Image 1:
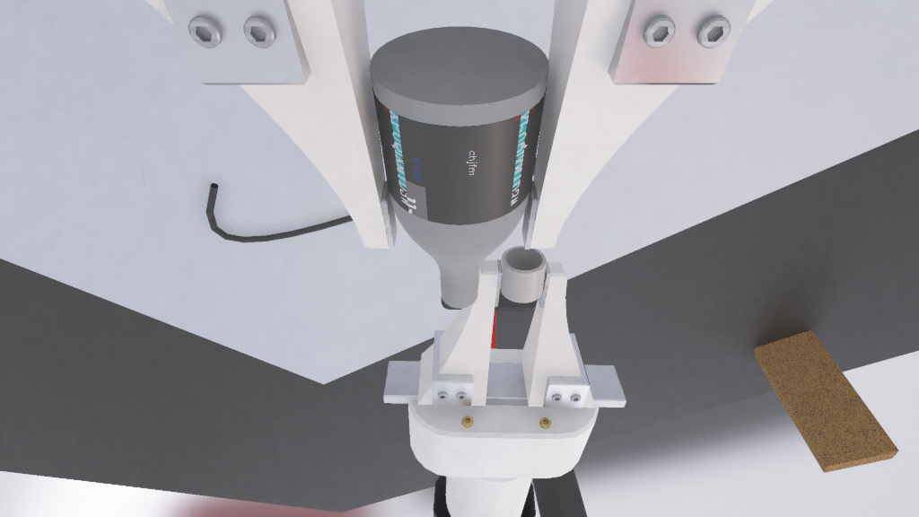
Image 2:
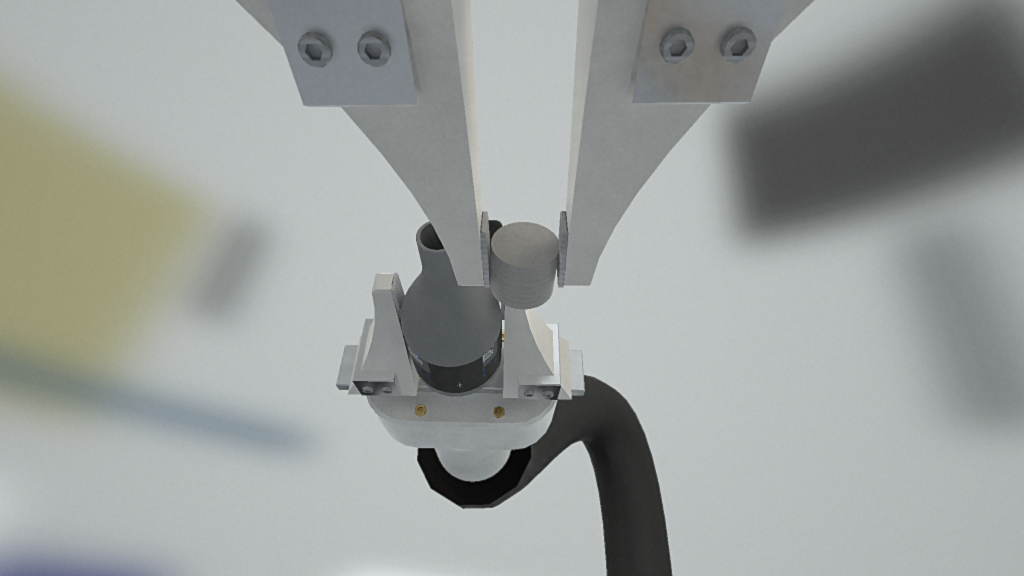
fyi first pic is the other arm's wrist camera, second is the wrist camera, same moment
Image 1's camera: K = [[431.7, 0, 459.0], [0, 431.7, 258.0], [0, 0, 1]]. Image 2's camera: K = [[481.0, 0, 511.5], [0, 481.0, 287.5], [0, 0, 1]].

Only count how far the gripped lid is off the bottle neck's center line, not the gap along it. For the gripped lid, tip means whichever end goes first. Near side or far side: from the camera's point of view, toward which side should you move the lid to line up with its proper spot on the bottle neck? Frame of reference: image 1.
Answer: Near side

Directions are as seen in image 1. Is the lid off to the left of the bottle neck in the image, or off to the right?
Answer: It's off to the right.

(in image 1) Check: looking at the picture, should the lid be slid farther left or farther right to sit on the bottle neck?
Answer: Farther left

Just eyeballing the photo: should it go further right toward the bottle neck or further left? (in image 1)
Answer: It should go further left.

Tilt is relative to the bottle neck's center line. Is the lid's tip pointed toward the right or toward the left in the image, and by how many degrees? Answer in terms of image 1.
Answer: Toward the left, 2.6°

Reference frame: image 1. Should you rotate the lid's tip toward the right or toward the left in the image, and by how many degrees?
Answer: Toward the right, 2.6°

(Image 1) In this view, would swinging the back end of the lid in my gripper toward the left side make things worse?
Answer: No

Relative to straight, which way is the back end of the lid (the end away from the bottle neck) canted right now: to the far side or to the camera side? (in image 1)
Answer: Camera side

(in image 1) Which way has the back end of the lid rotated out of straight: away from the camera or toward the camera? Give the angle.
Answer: Toward the camera, 9.9°

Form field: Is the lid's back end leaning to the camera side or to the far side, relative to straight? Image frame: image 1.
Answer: The back end leans 9.9° to the camera side.
